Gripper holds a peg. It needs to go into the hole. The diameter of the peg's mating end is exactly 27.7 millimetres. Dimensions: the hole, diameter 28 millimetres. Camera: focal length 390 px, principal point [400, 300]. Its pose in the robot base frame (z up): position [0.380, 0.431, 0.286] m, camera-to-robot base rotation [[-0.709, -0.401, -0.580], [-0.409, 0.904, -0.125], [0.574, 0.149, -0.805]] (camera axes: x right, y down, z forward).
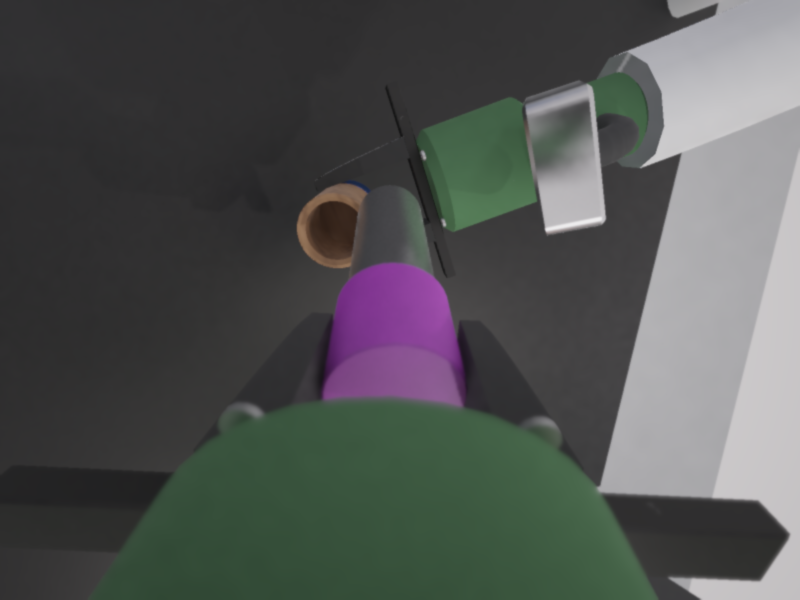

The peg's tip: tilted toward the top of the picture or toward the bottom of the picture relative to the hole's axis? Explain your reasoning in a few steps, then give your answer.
Tip at [389, 214]
50 mm back along its center line: [391, 271]
If it were straight, that would be at [384, 245]
The difference has a component of 27.0 px toward the bottom of the picture
At about 2.88 px/mm, that's 27.0 / 2.88 = 9.4 mm
Its rear end leans asin(9.4 / 50) = 11° that way, so its tip points toward the top of the picture
Final answer: up
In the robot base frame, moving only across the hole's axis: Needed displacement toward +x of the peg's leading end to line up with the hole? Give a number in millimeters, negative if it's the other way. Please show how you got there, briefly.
Move to the right ≈ -25.6 mm, along [-0.70, -0.40, 0.59]
Move toward the bottom of the picture ≈ 9.0 mm, along [-0.60, 0.78, -0.19]
x: -25.6 × -0.7 + 9.0 × -0.6 = 12.5 mm
Final answer: +12.5
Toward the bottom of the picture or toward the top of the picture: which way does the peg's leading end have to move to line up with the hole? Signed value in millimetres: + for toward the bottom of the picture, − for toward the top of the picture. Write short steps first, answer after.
Tip at [389, 214], hole at [334, 232]
Gap along the axis ≈ 3.7 mm
Pushed straight in, it lands at [390, 212]
Its miss has a component of 19.6 px toward the top of the picture
Scale that way ≈ 2.18 px/mm
Offset = 19.6 / 2.18 = 9.0 mm
Final answer: +9.0
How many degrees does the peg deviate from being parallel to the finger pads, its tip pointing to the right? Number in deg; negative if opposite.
-3
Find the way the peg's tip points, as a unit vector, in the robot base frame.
[-0.23, -0.60, -0.77]
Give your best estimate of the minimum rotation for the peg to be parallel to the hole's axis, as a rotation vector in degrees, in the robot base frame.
[6, 6, -7]
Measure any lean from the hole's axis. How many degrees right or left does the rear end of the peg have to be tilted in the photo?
3° left.
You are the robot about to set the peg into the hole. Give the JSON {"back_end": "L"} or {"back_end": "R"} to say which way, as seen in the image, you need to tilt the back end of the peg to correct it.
{"back_end": "L"}
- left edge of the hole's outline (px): [304, 232]
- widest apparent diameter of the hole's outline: 62 px
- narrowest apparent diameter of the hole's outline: 57 px
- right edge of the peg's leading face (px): [416, 214]
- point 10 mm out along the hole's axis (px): [331, 237]
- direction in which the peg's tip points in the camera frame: [-0.03, -0.57, 0.82]
